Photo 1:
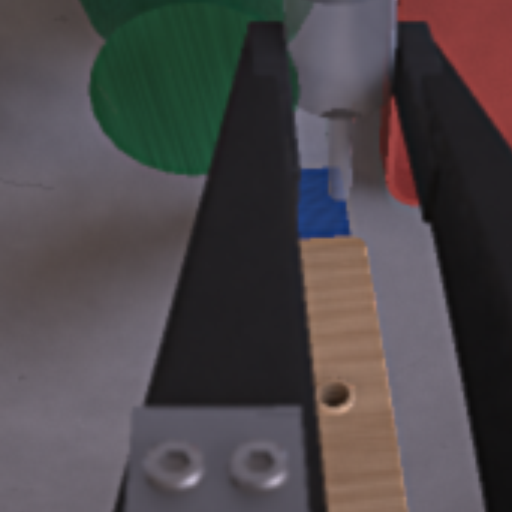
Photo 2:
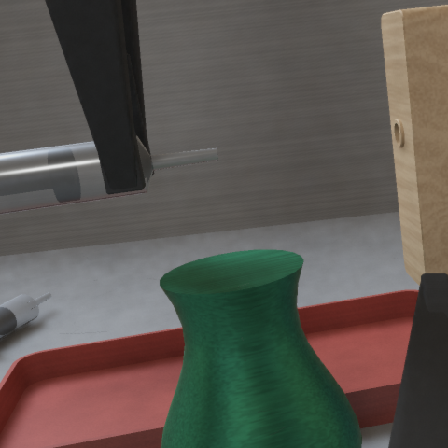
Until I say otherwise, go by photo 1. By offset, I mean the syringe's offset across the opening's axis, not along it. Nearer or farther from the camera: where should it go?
farther
